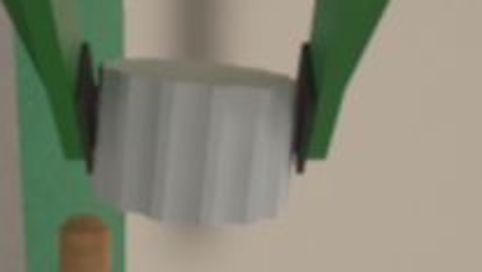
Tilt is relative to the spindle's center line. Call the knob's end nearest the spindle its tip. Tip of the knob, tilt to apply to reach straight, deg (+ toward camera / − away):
6.3°
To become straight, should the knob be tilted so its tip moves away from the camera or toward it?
It should be tilted so its tip moves toward the camera.
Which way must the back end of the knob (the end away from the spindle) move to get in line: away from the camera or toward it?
Away from the camera
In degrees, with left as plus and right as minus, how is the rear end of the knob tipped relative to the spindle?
-3.6°
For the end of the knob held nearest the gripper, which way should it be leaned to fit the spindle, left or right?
left
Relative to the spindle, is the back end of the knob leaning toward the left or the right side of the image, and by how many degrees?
Toward the right side, 3.6 degrees
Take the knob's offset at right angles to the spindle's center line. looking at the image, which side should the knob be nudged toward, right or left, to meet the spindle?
left
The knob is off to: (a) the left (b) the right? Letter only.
b
